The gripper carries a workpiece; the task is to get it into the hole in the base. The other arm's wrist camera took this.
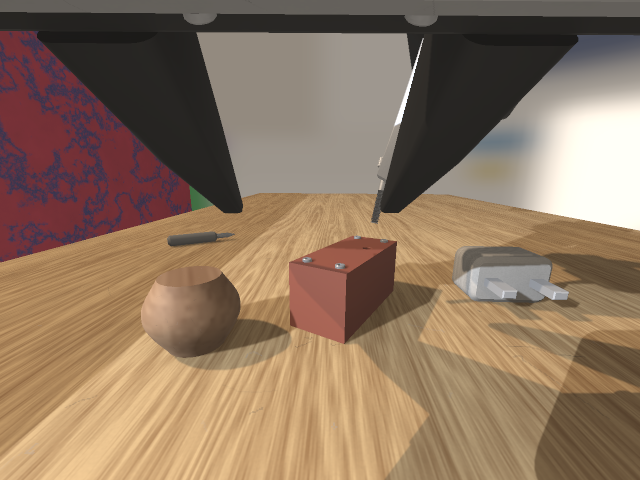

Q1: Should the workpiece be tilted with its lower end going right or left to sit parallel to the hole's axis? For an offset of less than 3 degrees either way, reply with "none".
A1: right
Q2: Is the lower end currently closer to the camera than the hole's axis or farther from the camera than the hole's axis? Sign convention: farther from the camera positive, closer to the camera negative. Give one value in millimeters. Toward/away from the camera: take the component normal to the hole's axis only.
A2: -0.8
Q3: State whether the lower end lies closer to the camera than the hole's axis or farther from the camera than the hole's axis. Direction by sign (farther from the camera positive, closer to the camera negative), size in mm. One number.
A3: -0.8
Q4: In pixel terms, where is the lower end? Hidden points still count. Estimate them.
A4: (374, 223)
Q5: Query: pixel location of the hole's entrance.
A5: (367, 248)
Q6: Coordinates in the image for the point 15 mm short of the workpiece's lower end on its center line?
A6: (381, 192)
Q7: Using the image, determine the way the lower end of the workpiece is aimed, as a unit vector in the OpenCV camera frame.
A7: [-0.22, 0.97, 0.08]
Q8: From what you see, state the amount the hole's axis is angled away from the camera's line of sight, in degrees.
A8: 76 degrees
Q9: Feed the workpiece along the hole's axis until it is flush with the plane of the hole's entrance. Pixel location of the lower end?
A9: (372, 248)
